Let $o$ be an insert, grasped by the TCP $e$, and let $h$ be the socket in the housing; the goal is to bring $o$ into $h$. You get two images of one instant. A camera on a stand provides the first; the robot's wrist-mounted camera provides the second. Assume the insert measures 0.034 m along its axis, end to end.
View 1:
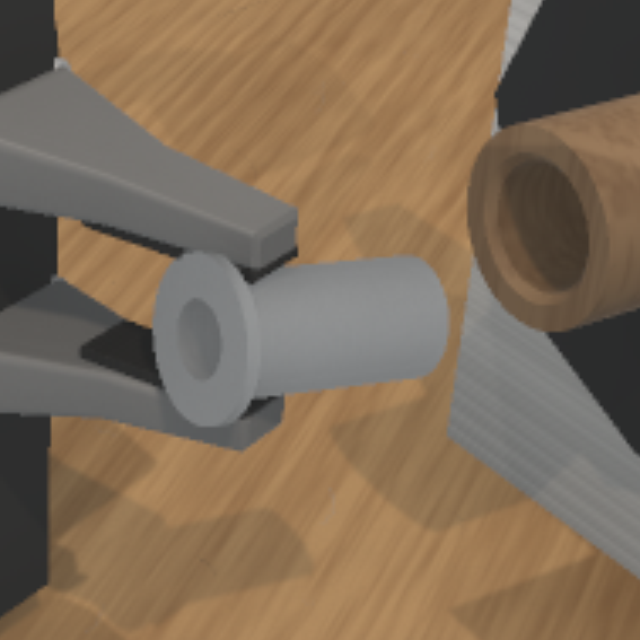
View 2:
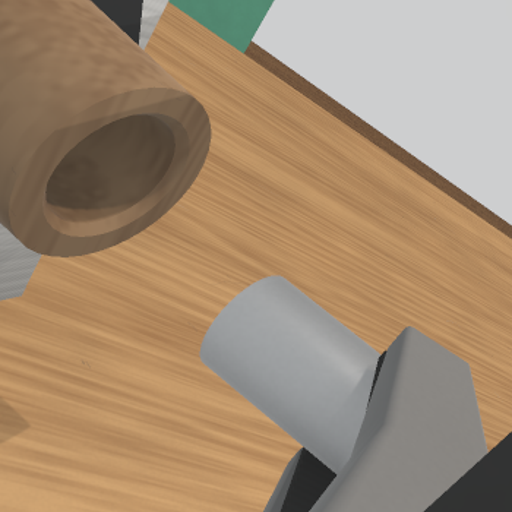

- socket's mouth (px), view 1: (535, 229)
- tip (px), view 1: (410, 317)
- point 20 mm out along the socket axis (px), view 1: (424, 260)
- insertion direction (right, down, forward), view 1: [0.83, -0.28, 0.49]
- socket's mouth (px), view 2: (122, 177)
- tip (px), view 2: (246, 321)
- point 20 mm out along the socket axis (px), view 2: (228, 276)
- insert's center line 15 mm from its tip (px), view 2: (324, 384)
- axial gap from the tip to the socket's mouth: 24 mm
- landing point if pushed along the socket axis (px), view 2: (126, 208)
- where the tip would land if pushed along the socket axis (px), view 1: (545, 277)
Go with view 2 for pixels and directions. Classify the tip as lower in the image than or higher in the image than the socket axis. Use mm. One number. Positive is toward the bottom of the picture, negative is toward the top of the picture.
3
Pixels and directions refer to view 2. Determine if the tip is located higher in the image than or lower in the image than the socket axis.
lower
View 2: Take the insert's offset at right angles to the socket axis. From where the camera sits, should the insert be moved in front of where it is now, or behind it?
in front
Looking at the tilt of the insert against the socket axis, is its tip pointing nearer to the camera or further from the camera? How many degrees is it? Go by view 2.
7 degrees further
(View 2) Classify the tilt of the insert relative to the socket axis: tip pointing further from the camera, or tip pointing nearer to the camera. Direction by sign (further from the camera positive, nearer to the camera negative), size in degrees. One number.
7
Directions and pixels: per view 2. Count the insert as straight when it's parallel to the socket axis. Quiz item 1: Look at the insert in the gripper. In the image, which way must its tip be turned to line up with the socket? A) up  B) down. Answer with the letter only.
A
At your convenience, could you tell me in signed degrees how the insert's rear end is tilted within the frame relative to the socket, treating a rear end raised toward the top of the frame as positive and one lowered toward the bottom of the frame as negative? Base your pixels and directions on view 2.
+4°
